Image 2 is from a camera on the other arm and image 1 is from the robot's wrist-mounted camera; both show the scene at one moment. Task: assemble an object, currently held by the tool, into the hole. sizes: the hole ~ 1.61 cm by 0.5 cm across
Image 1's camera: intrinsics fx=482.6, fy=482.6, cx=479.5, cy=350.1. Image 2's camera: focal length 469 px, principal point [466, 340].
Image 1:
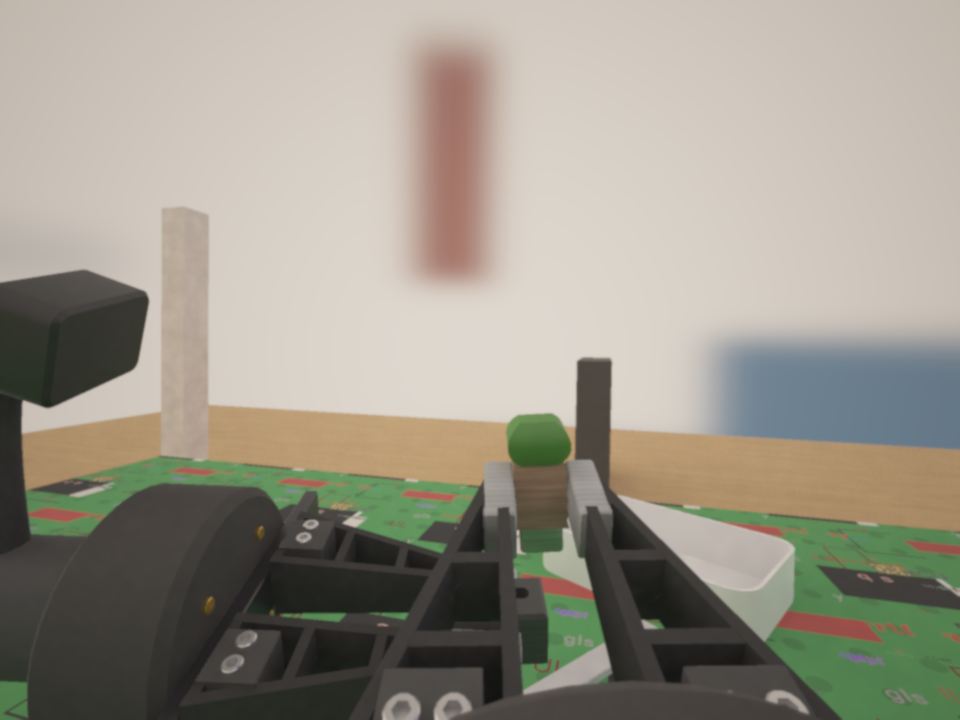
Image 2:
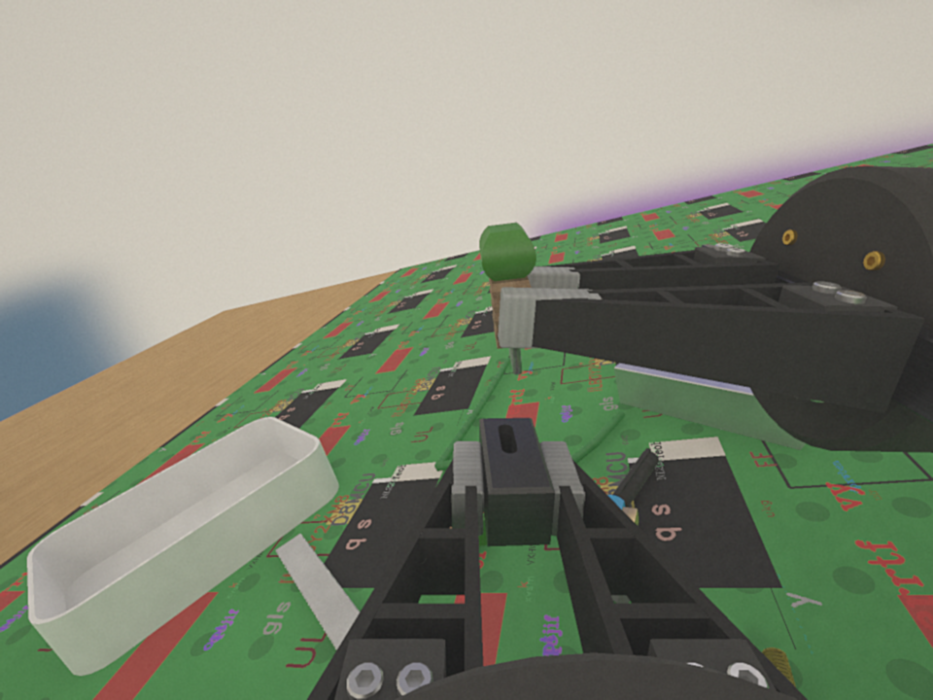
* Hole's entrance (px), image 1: [505, 593]
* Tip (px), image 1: [541, 550]
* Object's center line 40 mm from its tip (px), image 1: [536, 432]
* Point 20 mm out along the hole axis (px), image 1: [504, 544]
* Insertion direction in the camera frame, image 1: [0.03, 0.96, 0.29]
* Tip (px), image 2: [515, 364]
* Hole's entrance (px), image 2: [507, 438]
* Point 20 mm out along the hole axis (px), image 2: [509, 382]
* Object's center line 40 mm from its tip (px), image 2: [505, 243]
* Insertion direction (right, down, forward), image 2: [0.00, 0.92, 0.38]
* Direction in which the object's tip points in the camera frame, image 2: [0.12, 0.90, 0.41]
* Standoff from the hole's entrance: 20.2 mm
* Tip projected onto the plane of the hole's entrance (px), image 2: [513, 418]
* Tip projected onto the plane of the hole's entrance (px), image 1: [541, 600]
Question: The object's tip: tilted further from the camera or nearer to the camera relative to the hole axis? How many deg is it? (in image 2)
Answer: Further, 3 deg
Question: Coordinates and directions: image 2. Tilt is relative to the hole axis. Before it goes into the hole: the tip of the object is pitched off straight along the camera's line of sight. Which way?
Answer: Away from the lens
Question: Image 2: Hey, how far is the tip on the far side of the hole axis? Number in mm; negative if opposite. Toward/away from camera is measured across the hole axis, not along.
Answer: 12.1
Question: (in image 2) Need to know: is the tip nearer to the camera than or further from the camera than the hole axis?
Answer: Further
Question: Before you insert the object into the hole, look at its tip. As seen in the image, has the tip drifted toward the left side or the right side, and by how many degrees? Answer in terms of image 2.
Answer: The right side, 7 degrees
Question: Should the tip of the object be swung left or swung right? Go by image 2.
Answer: It should be swung left.
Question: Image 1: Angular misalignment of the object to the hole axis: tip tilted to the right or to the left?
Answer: Right
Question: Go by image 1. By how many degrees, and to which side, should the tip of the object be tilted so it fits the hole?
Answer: 2° to the left
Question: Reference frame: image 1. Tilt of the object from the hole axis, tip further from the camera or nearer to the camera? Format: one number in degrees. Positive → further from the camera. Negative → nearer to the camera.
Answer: -7
